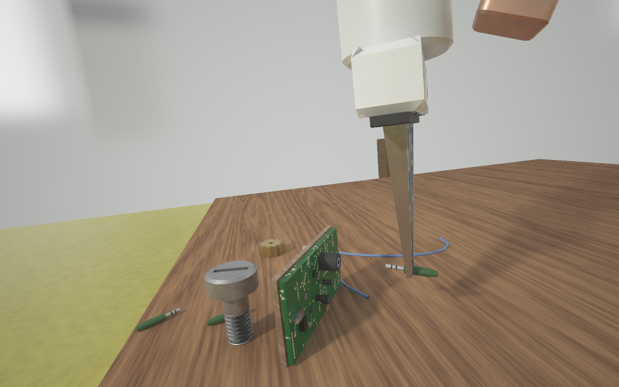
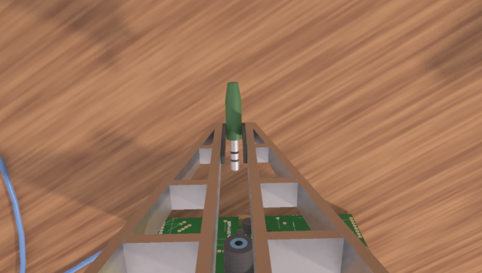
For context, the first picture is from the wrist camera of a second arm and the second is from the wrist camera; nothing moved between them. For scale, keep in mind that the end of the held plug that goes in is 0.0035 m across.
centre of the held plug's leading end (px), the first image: [385, 265]
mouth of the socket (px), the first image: [338, 262]
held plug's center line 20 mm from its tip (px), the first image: [412, 270]
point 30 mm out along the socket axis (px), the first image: [376, 264]
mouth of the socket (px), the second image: [238, 243]
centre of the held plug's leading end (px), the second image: [235, 170]
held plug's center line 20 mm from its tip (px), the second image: [233, 124]
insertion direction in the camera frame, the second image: [0.02, 0.93, 0.37]
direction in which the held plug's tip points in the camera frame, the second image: [0.02, 0.96, 0.27]
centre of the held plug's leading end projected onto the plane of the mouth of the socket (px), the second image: [236, 242]
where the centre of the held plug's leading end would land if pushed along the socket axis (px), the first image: [338, 262]
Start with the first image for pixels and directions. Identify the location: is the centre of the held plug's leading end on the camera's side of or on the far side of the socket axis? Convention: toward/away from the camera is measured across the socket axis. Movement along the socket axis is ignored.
far side
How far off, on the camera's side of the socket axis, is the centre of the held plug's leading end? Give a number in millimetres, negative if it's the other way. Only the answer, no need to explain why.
-1.2
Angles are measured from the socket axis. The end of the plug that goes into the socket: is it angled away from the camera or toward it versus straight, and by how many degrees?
Toward the camera, 2°
